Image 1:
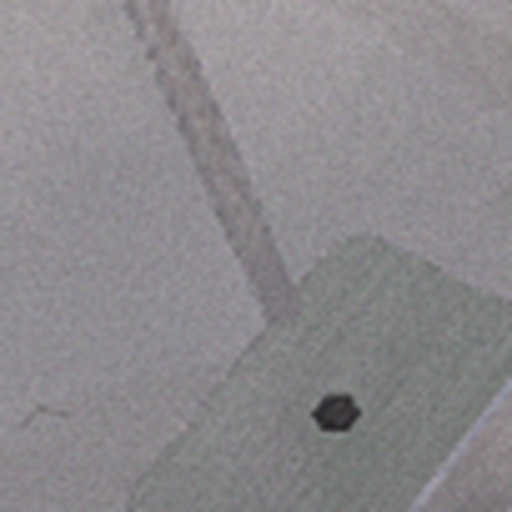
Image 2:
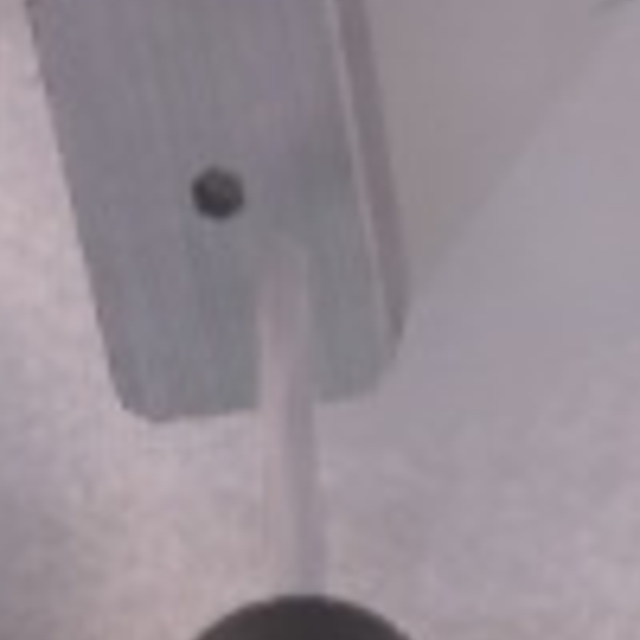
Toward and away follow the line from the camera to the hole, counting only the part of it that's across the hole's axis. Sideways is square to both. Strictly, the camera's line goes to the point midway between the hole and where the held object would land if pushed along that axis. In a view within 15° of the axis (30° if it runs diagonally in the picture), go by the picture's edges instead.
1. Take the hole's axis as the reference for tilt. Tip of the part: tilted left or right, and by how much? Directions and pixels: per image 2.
Left by 7°

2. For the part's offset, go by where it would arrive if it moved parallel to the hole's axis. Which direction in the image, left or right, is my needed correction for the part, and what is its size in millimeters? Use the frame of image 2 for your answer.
Left, 6.0 mm

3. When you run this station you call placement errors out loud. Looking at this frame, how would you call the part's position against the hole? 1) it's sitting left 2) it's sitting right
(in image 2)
2

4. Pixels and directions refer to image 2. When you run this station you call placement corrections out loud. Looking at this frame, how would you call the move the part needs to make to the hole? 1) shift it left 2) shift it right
1

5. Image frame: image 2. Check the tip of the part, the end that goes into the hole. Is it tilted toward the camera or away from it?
Away from it

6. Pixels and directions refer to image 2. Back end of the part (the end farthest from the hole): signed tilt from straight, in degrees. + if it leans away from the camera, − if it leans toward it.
-4°

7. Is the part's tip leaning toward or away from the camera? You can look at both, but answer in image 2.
It's leaning away from the camera.
